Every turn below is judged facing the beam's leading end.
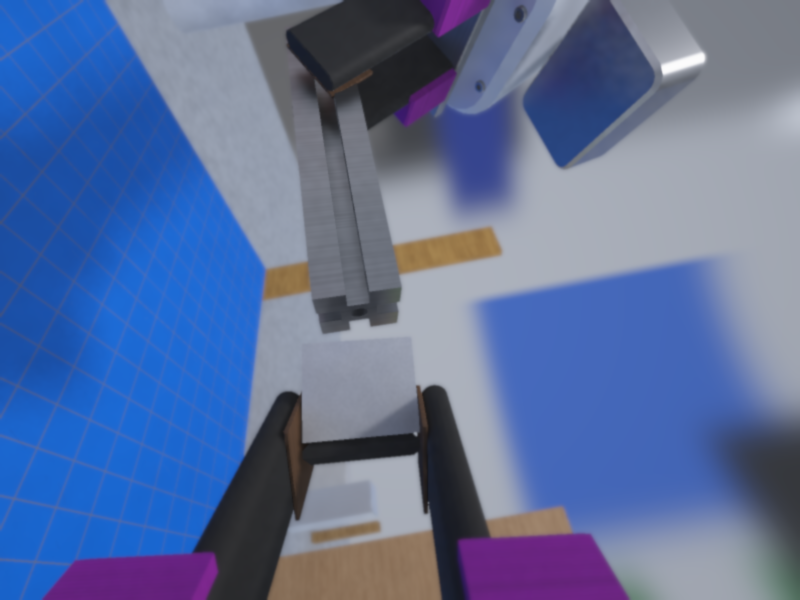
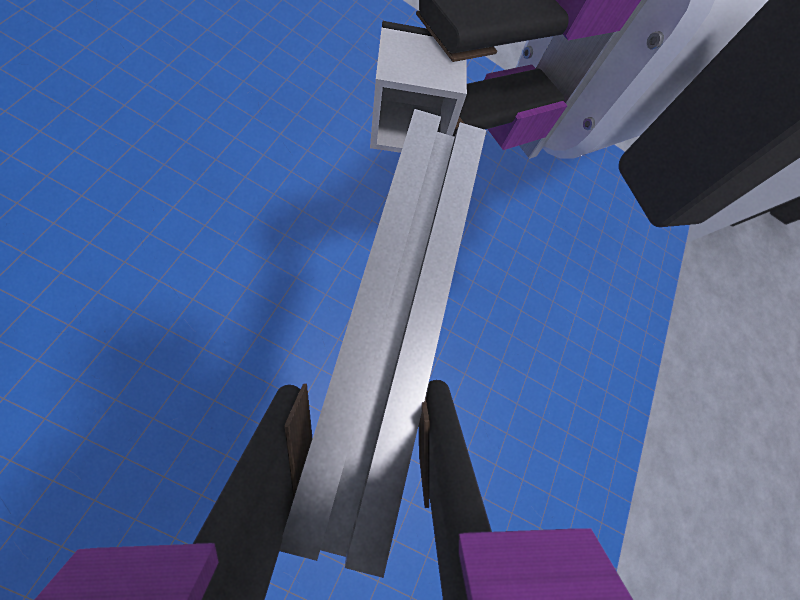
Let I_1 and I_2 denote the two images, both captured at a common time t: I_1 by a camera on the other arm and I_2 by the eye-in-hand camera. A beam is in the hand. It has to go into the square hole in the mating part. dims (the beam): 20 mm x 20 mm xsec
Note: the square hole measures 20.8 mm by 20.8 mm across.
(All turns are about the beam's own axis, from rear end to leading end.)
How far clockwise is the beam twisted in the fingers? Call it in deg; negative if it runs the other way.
-6
